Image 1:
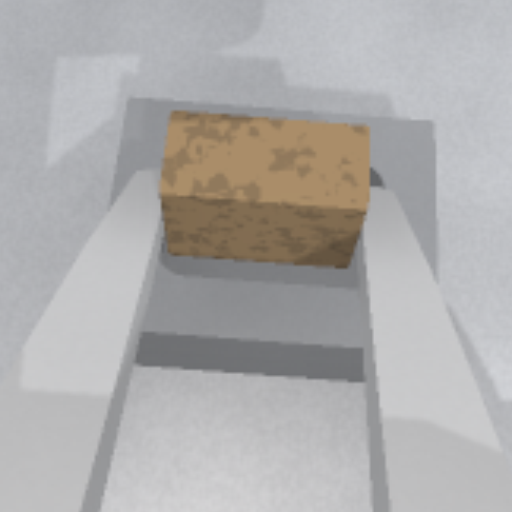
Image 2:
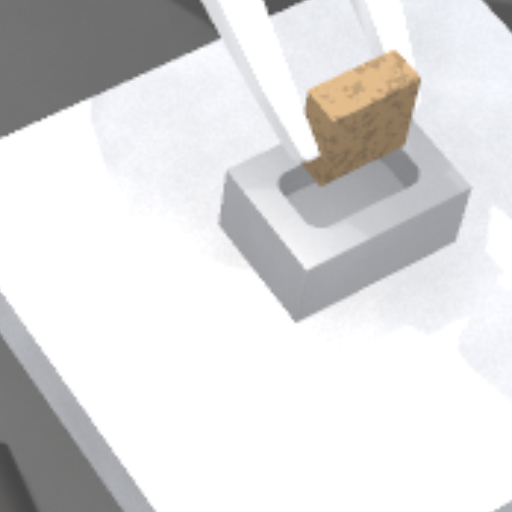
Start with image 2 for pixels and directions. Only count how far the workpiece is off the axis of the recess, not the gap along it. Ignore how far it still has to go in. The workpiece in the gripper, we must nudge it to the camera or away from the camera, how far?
To the camera, 2.9 mm.
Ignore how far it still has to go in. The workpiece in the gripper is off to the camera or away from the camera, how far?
Away from the camera, 2.9 mm.
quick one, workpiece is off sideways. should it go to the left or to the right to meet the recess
to the right
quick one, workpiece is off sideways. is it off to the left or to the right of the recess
to the left
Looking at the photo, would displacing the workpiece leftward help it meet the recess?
No
